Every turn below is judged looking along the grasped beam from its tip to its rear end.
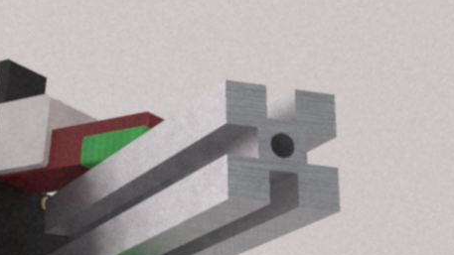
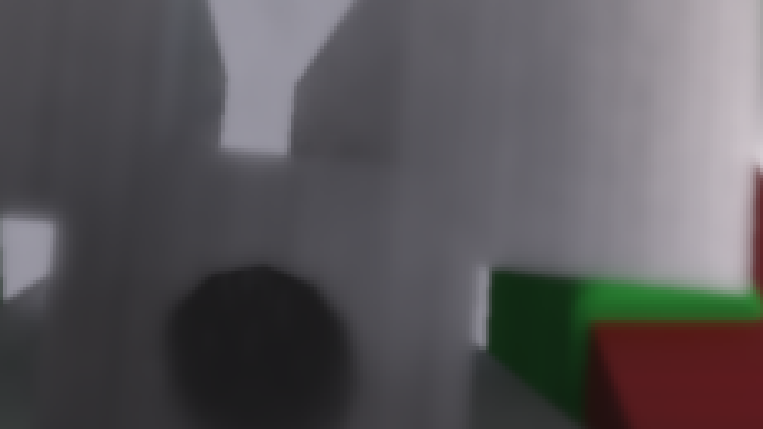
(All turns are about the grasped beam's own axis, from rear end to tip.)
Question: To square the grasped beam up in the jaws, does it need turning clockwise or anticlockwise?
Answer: clockwise
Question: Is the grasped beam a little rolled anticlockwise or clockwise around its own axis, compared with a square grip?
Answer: anticlockwise
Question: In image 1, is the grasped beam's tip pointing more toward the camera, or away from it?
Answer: toward
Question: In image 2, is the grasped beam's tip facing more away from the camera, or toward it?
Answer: away
